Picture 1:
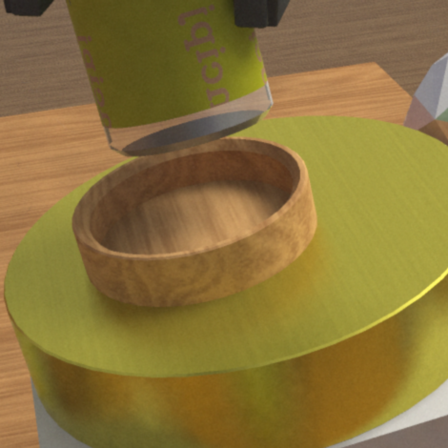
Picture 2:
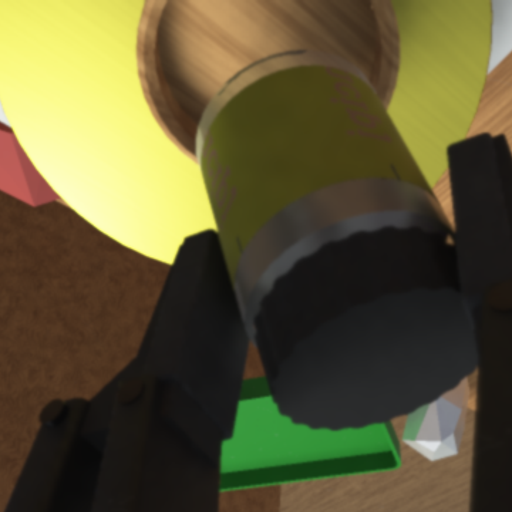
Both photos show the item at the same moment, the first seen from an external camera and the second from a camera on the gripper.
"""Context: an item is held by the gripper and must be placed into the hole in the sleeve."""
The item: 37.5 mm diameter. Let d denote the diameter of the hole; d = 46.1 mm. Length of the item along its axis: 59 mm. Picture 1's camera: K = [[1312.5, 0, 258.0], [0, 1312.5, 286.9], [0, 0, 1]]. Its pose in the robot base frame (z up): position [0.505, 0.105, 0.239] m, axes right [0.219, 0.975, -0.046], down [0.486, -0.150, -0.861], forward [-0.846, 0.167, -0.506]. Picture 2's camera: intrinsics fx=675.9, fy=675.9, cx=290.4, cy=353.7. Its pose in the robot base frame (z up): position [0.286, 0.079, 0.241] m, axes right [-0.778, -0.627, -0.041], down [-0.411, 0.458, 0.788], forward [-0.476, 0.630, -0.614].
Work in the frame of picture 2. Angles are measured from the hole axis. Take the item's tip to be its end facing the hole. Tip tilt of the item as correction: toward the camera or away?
As correction, the tip should be tilted 10° away from the camera.

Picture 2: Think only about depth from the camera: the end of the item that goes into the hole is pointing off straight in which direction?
Toward the camera

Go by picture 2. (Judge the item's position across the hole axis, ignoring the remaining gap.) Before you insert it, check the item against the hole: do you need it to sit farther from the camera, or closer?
Closer

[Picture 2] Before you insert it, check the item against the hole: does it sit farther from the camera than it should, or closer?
Farther

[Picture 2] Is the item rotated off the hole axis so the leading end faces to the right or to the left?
left

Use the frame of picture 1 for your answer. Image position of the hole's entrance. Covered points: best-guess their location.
(188, 192)

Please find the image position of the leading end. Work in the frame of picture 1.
(193, 132)

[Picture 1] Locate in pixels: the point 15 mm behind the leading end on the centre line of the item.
(175, 66)

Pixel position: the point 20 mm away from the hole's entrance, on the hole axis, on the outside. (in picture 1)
(167, 111)

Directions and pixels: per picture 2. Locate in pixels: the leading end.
(286, 133)

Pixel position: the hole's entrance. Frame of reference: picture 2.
(269, 70)

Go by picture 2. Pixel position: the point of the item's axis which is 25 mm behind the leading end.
(322, 217)

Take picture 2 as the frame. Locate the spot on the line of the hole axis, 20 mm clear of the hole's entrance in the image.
(273, 115)

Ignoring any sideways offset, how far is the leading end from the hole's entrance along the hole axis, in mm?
10.1 mm

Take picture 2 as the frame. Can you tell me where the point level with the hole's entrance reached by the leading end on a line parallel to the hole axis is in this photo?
(284, 110)

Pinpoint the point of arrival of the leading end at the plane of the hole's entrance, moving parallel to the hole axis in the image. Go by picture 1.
(203, 172)

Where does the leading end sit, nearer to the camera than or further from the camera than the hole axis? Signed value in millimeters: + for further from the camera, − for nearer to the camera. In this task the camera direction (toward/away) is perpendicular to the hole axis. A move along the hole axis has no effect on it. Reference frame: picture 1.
8.0

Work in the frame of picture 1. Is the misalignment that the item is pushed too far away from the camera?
Yes
